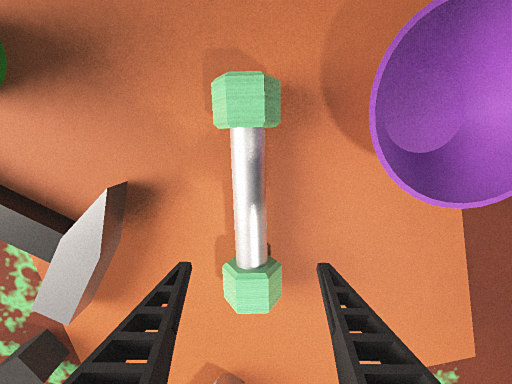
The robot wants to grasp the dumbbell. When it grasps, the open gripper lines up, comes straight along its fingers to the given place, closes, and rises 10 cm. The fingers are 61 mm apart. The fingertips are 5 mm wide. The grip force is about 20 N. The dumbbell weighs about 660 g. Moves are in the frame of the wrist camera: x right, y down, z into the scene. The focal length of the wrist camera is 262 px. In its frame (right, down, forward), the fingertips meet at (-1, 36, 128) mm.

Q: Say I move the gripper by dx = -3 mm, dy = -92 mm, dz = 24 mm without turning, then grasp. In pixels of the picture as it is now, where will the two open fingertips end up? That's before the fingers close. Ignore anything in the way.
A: (196, 94) and (301, 95)

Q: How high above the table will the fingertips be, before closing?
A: 44 mm

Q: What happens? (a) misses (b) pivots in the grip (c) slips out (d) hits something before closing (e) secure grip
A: a

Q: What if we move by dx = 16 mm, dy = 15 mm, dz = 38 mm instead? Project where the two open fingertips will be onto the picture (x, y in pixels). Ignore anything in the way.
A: (231, 272) and (327, 272)

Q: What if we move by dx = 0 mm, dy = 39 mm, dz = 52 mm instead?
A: (210, 300) and (299, 301)

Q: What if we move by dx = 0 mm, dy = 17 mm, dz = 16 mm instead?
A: (199, 287) and (309, 288)

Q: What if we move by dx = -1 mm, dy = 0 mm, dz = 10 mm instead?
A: (194, 259) and (309, 260)
